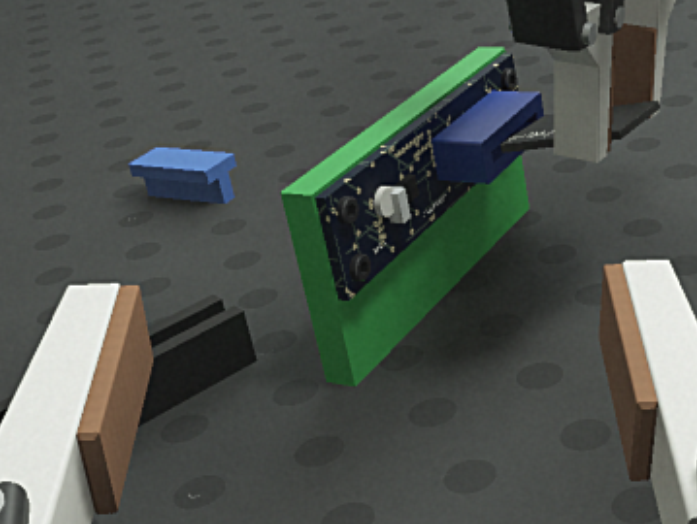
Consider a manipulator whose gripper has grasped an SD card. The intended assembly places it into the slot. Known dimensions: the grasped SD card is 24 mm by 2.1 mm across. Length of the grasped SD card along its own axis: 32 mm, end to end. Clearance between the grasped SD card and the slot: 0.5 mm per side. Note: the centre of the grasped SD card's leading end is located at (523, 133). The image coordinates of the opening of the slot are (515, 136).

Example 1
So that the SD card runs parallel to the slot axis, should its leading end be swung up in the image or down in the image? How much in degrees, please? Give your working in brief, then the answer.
Leading end at (523, 133)
30 mm back along its center line: (633, 120)
If it were straight, that would be at (637, 140)
The difference has a component of 19.9 px up in the image
At about 4.26 px/mm, that's 19.9 / 4.26 = 4.7 mm
Its back end leans asin(4.7 / 30) = 9° that way, so its leading end points down in the image
Answer: 9° up
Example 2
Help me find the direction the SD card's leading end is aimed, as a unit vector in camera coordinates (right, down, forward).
[-0.86, 0.09, 0.50]
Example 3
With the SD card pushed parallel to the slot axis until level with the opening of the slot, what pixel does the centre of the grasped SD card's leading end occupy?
(514, 132)
